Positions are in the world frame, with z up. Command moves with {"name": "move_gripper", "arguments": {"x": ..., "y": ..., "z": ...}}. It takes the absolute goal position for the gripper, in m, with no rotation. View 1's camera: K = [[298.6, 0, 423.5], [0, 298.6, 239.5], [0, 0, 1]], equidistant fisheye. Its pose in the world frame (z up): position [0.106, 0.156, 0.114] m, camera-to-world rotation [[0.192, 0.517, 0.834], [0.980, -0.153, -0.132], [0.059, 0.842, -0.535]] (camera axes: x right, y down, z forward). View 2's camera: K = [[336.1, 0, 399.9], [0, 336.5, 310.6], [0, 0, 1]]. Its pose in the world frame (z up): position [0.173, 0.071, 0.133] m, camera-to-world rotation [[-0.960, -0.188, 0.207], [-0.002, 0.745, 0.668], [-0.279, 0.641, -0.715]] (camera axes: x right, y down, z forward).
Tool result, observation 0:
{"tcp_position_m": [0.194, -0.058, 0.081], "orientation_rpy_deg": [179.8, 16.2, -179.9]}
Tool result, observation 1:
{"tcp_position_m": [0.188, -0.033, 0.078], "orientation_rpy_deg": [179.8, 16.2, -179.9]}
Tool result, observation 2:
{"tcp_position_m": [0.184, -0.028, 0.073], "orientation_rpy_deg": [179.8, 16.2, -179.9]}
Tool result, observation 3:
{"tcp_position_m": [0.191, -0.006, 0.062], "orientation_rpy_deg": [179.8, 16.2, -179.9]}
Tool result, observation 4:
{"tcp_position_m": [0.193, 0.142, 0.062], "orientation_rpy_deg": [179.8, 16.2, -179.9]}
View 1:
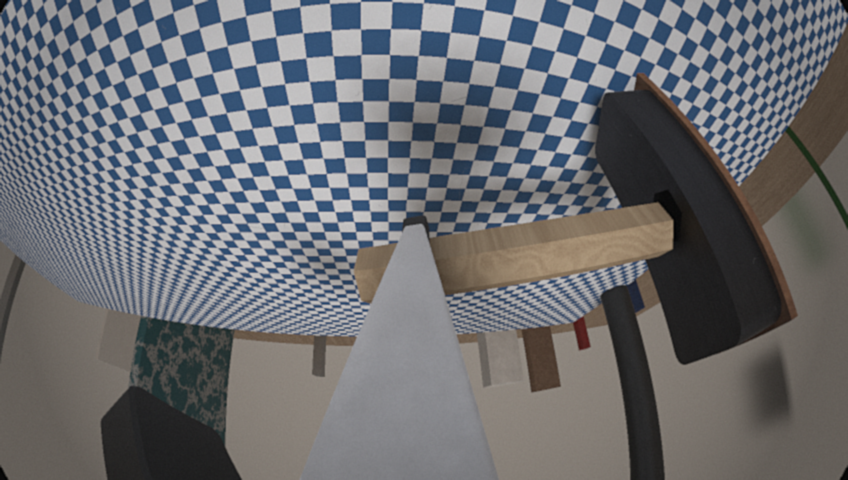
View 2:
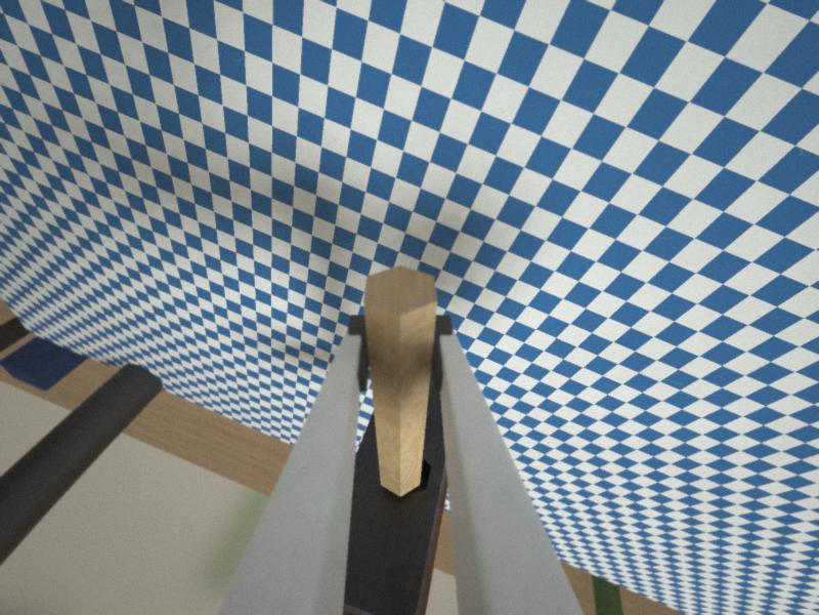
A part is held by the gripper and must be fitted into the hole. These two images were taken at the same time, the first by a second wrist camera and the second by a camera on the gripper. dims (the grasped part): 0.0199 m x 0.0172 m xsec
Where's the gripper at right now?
[0.193, 0.142, 0.062]

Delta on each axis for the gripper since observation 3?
[0.002, 0.148, 0.000]
